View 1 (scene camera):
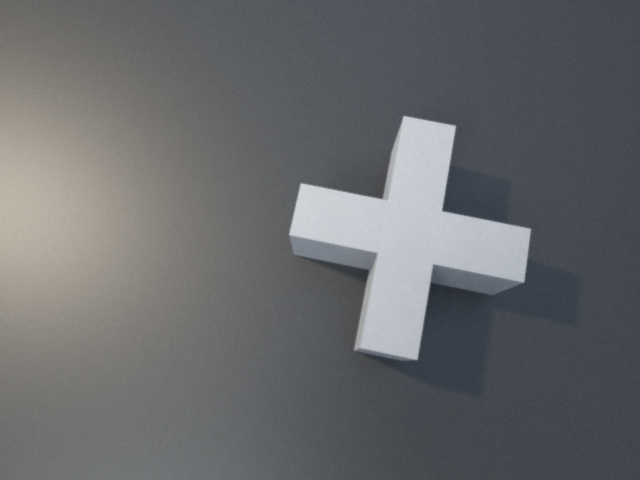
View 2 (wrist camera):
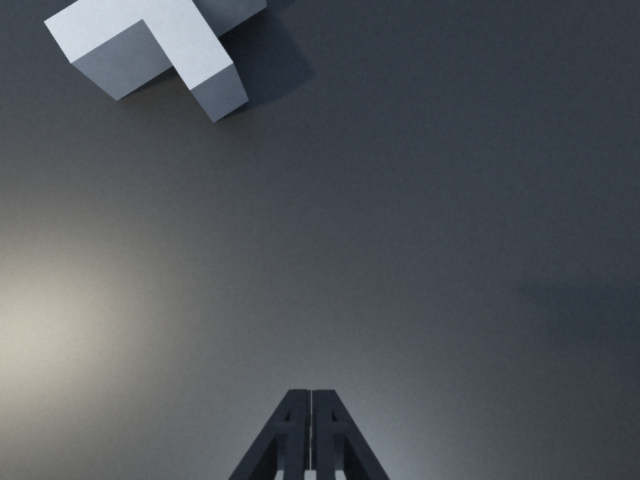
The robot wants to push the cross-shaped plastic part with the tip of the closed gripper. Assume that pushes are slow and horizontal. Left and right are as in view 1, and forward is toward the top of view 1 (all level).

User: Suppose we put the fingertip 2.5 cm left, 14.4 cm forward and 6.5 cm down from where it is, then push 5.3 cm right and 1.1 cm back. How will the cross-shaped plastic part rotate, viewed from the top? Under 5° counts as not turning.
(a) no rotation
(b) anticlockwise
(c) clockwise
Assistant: a

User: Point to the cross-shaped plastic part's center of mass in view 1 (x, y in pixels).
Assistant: (402, 242)
